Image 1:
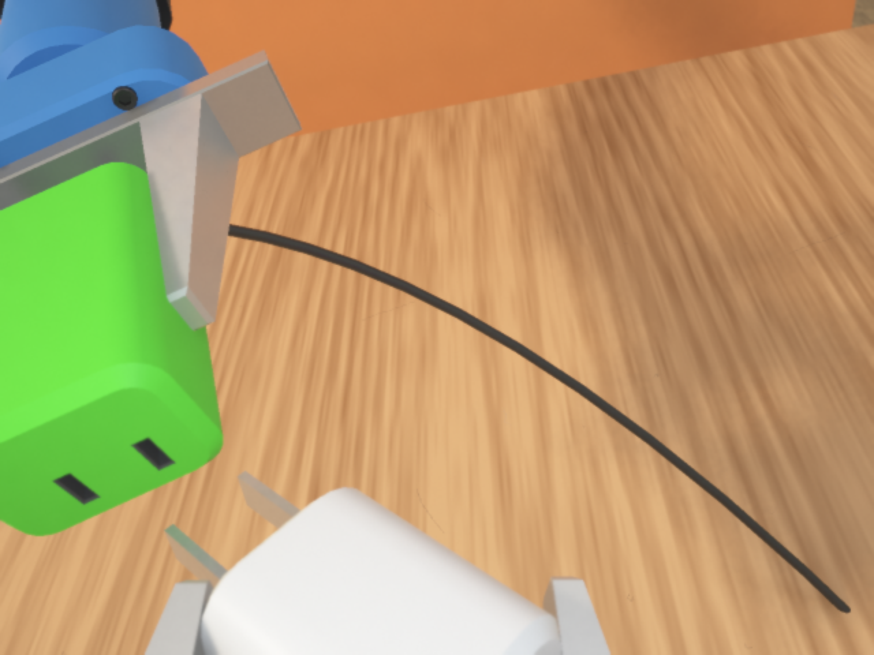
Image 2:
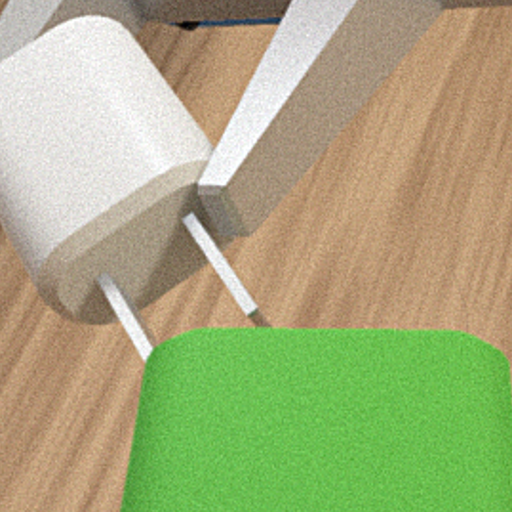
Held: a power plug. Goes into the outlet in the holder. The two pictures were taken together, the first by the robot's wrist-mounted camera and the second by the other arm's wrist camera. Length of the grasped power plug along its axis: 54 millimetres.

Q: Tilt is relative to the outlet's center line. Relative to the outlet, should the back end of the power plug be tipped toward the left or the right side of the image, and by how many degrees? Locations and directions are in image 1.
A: Toward the left side, 28 degrees
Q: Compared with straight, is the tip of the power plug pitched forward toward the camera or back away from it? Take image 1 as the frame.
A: The tip is pitched back away from the camera.
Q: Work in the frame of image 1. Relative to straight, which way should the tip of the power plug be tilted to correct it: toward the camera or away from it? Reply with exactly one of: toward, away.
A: toward
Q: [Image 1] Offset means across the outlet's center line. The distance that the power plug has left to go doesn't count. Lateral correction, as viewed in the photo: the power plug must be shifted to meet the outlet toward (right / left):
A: Left
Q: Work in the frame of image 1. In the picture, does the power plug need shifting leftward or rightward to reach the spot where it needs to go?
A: It needs shifting leftward.
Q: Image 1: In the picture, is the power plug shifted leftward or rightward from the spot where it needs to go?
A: It's shifted rightward.
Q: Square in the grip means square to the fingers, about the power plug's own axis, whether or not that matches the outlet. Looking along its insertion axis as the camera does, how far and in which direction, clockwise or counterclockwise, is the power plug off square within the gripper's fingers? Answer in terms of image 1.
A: It's 9° counterclockwise off square in the fingers.
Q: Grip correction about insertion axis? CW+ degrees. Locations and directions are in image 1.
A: +9°
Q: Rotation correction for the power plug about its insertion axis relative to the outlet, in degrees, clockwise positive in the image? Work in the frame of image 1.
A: -17
